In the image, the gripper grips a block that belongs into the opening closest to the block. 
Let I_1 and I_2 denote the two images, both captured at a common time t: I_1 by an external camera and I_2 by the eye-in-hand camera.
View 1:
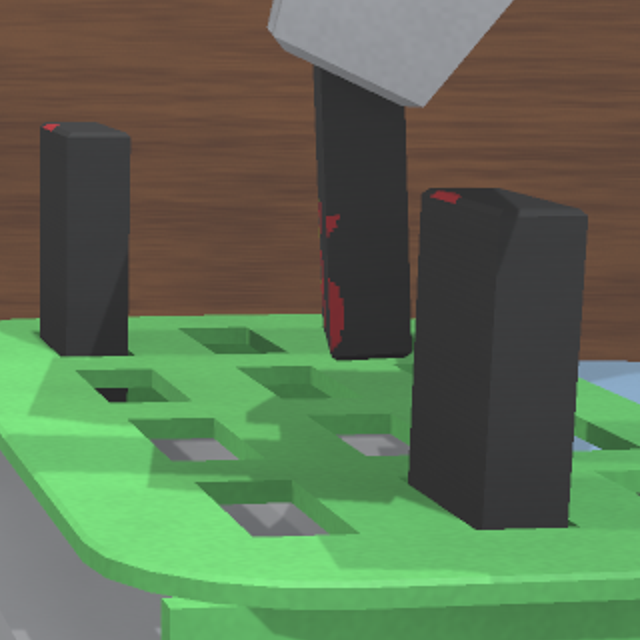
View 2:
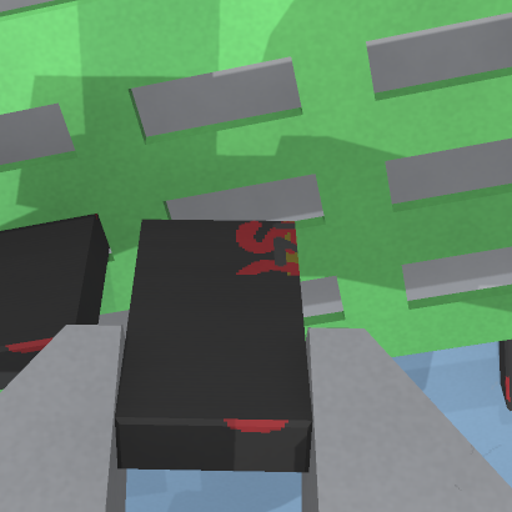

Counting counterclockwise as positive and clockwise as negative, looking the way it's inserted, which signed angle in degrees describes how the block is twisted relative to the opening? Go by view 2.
-13°
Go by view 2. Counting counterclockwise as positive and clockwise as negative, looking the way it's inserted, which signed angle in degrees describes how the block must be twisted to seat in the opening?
13°
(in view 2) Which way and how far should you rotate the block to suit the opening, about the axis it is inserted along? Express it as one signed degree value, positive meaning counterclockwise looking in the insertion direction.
+13°
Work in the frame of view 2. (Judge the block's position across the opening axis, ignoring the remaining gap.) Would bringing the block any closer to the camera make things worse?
Yes
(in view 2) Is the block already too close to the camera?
Yes
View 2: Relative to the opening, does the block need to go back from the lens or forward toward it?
Back from the lens, 2 mm.
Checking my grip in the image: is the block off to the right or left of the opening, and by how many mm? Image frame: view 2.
Left, 3 mm
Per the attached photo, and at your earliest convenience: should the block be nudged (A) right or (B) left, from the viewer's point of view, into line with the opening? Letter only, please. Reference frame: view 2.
A
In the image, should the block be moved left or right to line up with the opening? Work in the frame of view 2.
Right
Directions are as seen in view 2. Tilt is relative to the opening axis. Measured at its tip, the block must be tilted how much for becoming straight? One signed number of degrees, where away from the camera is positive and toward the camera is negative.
-4°
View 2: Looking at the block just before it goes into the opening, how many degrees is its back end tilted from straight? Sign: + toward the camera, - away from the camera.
+4°
